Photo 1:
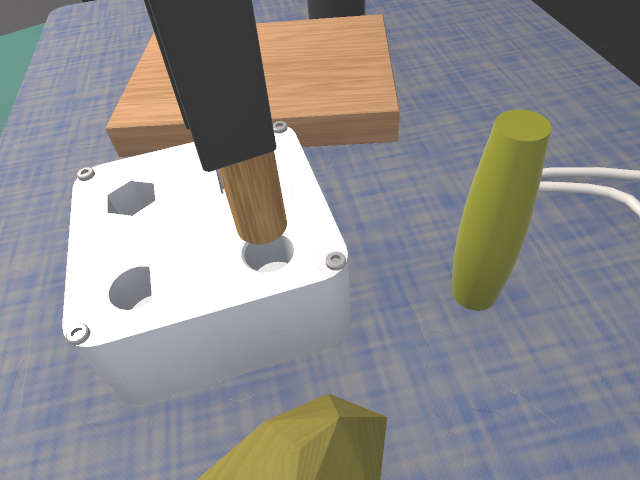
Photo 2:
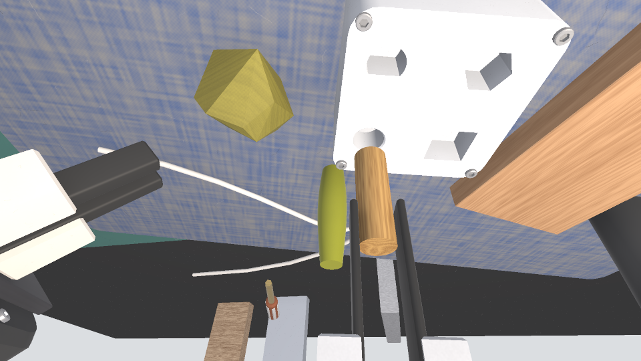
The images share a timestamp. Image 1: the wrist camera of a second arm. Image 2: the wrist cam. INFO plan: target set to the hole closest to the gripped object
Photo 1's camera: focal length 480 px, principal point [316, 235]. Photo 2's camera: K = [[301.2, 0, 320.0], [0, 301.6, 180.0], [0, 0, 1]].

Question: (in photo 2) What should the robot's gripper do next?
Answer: It's lined up and straight, so slide it straight in.
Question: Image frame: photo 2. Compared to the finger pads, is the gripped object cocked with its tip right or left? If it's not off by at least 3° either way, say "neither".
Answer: neither
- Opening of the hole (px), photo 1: [268, 250]
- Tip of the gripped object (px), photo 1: [262, 225]
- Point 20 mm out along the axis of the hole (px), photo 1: [258, 209]
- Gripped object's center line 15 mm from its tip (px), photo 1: [253, 191]
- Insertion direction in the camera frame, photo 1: [0.08, 0.66, 0.75]
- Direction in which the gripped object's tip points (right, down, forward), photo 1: [0.08, 0.66, 0.75]
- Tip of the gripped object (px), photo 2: [369, 157]
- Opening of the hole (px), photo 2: [368, 141]
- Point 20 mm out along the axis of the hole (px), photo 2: [370, 168]
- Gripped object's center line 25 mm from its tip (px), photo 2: [373, 195]
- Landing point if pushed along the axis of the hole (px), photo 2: [368, 140]
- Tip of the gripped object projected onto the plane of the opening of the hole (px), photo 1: [268, 250]
